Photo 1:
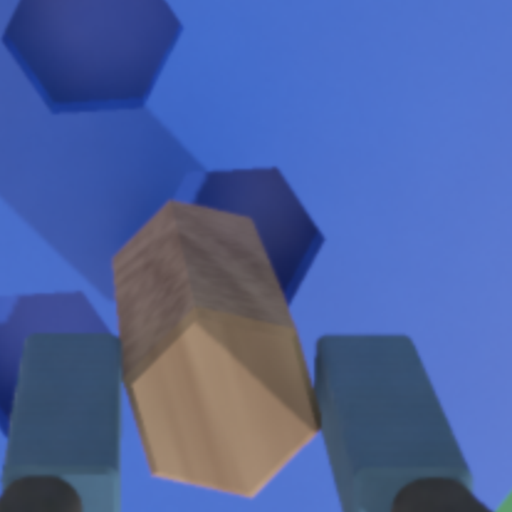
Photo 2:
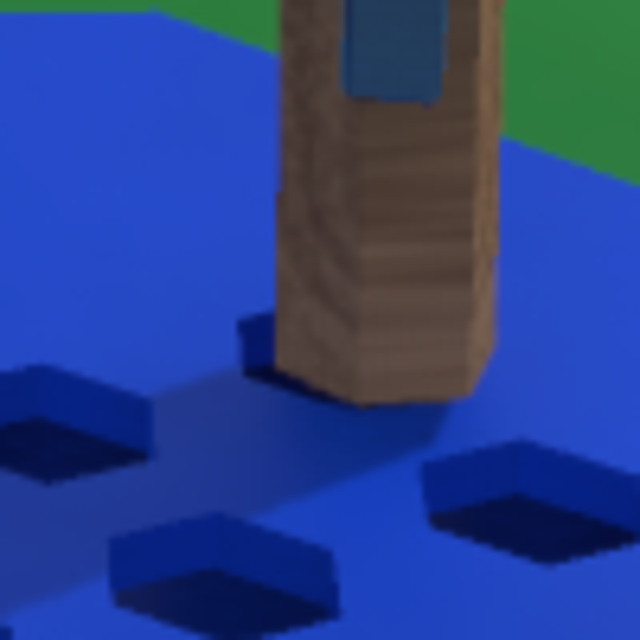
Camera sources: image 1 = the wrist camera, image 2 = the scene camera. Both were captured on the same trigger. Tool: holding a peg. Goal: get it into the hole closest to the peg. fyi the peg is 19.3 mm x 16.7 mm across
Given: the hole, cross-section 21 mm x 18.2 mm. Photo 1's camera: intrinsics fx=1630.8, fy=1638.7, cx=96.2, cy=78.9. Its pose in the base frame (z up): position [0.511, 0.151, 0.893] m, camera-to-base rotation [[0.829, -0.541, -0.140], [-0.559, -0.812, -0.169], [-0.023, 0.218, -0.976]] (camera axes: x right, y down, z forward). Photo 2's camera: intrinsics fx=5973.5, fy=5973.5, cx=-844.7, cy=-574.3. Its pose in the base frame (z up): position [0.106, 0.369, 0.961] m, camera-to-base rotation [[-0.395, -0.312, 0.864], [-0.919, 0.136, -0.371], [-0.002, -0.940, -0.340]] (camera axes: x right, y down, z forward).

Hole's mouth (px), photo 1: (236, 244)
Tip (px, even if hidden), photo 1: (192, 275)
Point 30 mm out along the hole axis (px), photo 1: (254, 340)
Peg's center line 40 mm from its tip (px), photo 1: (223, 400)
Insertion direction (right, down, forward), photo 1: [0.02, -0.22, 0.98]
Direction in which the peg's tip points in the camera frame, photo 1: [-0.01, -0.17, 0.99]
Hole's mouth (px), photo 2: (346, 353)
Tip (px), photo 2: (384, 365)
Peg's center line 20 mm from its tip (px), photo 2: (389, 150)
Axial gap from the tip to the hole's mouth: 2.0 mm
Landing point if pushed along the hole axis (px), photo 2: (383, 385)
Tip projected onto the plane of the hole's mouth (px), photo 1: (191, 269)

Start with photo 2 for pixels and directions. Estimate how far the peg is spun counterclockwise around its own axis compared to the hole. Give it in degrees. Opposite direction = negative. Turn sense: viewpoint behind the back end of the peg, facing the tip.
-18

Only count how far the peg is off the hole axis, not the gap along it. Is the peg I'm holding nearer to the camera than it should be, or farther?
It's nearer than it should be.

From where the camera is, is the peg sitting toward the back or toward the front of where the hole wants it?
front

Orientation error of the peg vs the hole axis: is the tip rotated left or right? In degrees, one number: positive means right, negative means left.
3

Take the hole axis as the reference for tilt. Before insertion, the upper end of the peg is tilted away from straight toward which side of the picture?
Left

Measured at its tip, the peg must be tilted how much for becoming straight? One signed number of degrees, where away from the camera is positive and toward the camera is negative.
+2°

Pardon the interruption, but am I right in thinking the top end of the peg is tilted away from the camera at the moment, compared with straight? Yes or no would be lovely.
Yes

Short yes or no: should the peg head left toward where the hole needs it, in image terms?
Yes

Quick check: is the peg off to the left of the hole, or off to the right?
It's off to the right.
